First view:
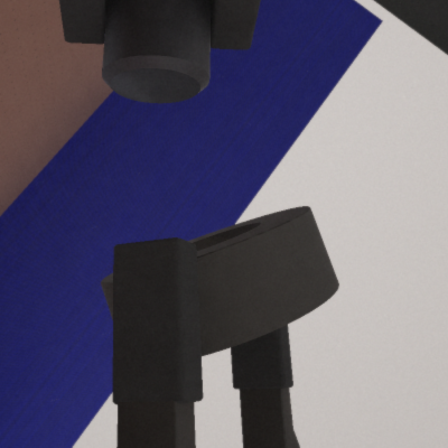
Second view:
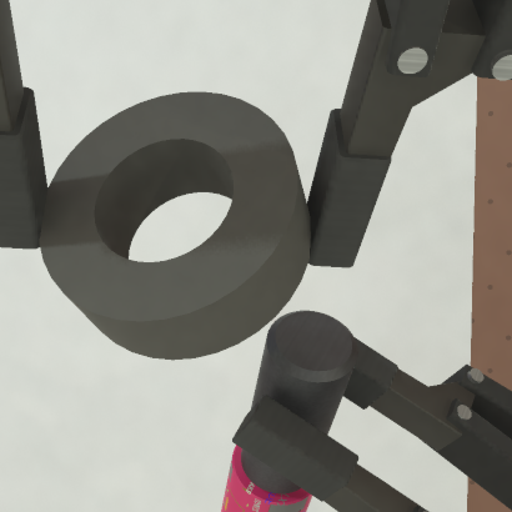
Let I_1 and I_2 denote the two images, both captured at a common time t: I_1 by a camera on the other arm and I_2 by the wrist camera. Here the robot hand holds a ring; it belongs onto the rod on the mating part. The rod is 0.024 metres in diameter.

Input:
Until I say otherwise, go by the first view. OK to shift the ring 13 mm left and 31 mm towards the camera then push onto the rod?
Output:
No. Swing the ring's tail end 21° left and 13° towards the camera, pivoting on its leading end. Then make that move, and push it straight on.
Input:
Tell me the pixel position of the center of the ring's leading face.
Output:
(205, 242)
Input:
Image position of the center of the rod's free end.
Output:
(155, 86)
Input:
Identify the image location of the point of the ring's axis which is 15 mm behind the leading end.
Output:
(225, 300)
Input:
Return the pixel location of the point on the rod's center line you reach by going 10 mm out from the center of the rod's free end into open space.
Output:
(153, 129)
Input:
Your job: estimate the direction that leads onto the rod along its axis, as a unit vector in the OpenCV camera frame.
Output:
[0.03, -0.94, 0.35]
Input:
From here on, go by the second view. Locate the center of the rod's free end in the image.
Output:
(313, 340)
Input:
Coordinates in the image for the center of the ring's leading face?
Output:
(190, 247)
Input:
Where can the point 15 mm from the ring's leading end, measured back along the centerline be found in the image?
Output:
(169, 210)
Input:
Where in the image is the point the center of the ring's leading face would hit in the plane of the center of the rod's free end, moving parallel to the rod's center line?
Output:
(183, 329)
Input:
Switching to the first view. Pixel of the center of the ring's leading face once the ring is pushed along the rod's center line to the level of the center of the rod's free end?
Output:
(207, 133)
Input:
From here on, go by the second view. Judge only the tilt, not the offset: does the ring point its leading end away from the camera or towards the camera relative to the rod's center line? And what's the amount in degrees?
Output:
Away, 18°
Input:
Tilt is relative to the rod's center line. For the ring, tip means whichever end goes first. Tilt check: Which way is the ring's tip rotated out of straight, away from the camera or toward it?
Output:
The tip is rotated 18° away from the camera.
